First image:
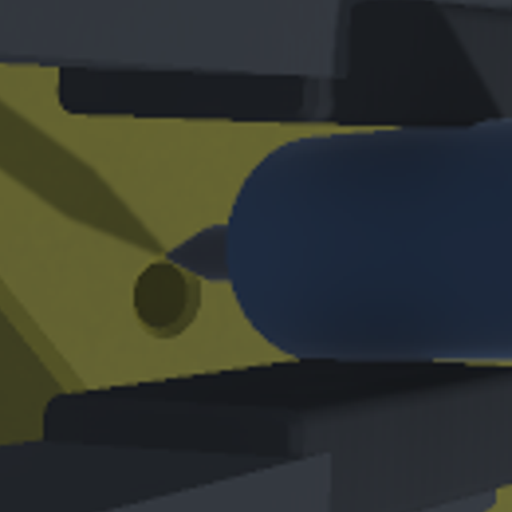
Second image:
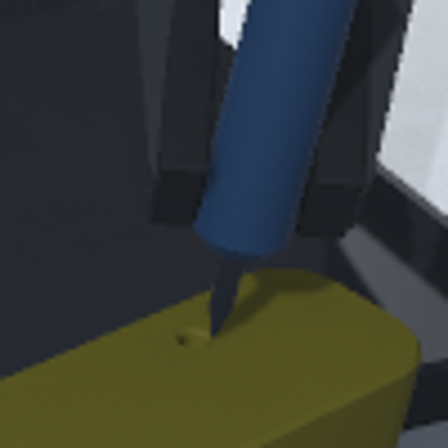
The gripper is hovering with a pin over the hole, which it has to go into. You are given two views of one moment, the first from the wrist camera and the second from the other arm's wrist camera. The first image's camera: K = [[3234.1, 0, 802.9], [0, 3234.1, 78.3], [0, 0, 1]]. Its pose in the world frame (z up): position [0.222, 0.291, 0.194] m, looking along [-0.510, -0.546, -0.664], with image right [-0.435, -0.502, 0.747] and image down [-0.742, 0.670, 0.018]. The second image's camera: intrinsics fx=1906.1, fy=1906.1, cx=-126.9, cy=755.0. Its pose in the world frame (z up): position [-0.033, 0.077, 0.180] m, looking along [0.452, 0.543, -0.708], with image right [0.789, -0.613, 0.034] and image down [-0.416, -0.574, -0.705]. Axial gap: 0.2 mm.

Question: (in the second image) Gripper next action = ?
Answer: Tilt the pin's rear end 4° to the left and 5° nearer to the camera, pivoting on its tip. Shift the pin 2 mm to the left. Then slide it straight in.
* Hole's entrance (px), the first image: (166, 295)
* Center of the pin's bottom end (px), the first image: (169, 255)
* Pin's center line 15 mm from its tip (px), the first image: (322, 248)
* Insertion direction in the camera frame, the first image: [-0.75, -0.02, 0.66]
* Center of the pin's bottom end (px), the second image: (212, 338)
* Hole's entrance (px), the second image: (194, 338)
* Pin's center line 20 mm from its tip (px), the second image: (250, 193)
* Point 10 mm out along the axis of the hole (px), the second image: (206, 270)
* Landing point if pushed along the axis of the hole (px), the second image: (211, 339)
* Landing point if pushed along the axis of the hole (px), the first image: (167, 255)
